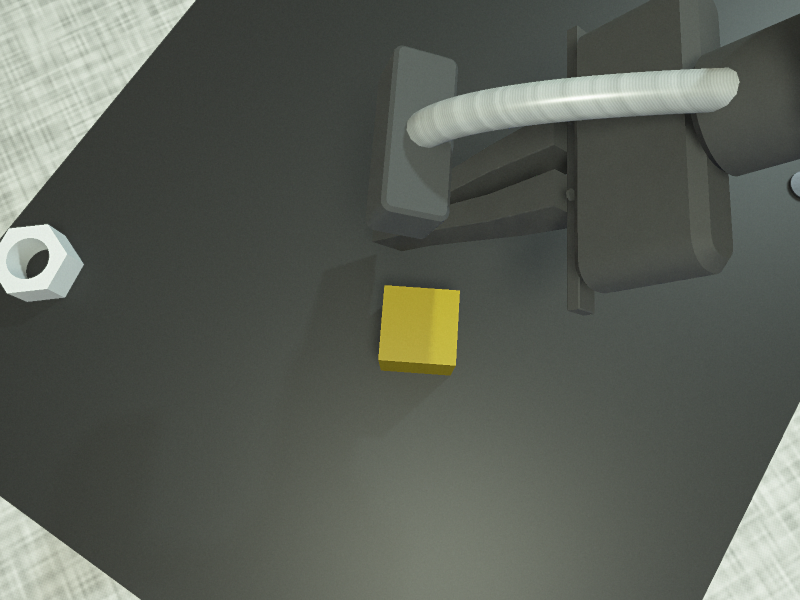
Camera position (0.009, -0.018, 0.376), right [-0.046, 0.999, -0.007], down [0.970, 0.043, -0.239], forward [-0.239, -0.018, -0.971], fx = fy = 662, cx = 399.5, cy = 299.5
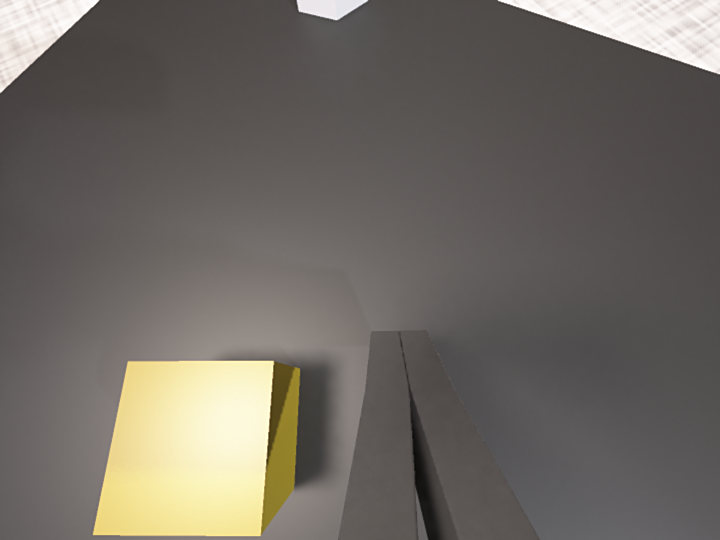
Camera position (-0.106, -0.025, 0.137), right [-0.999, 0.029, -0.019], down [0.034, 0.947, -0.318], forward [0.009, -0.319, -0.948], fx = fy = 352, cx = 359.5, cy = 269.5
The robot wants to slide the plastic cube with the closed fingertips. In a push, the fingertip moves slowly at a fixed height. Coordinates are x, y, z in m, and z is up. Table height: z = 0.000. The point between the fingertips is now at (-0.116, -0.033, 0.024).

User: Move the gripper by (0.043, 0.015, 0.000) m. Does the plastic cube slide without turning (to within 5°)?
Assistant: Yes.

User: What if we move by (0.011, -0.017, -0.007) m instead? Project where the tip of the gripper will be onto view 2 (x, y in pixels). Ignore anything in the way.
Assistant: (361, 313)

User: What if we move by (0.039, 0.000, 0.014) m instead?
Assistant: (260, 361)

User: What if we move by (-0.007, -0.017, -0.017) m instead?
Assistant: (410, 316)

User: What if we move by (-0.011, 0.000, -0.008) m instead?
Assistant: (428, 361)

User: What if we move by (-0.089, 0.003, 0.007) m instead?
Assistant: (709, 361)
